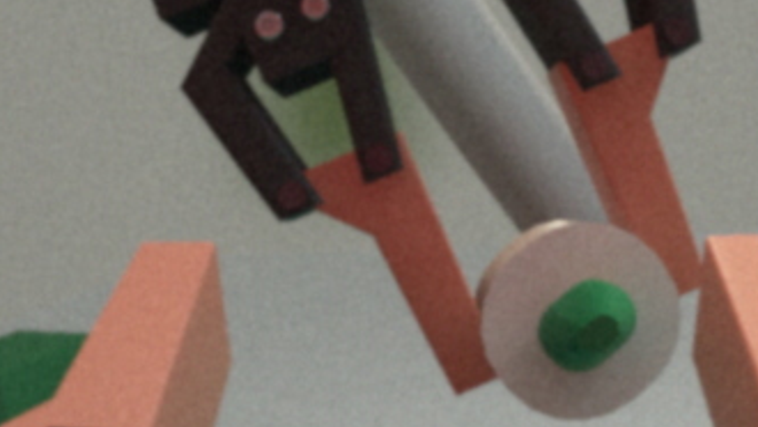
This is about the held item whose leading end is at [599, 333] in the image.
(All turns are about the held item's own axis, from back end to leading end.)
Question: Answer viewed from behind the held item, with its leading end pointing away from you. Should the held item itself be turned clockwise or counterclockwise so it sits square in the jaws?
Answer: Counterclockwise
